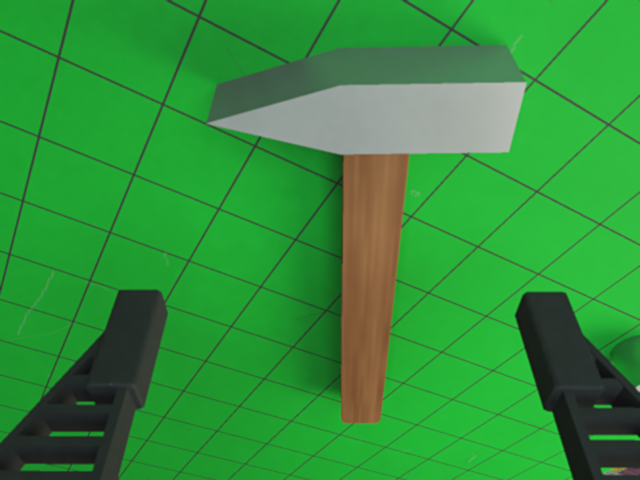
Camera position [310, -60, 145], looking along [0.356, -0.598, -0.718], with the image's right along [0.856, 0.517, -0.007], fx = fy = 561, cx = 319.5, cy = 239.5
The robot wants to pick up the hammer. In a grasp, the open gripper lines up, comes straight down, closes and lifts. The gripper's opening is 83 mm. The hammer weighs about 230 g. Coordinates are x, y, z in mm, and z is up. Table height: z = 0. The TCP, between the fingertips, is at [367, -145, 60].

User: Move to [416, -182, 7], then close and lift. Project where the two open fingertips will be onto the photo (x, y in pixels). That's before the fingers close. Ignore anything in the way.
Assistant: [284, 290] and [506, 291]

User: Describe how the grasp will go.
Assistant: It swings in the fingers, since they grip too far from its center of mass.

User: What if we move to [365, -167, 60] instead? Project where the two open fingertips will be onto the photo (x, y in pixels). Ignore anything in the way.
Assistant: [128, 344] and [451, 345]

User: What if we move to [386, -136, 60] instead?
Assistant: [253, 307] and [602, 309]

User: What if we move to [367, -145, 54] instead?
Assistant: [170, 284] and [512, 286]

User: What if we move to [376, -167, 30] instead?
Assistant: [186, 273] and [460, 274]

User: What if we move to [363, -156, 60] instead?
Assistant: [132, 320] and [472, 322]

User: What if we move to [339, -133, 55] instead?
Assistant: [61, 207] and [453, 209]

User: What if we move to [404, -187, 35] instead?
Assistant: [240, 348] and [488, 349]
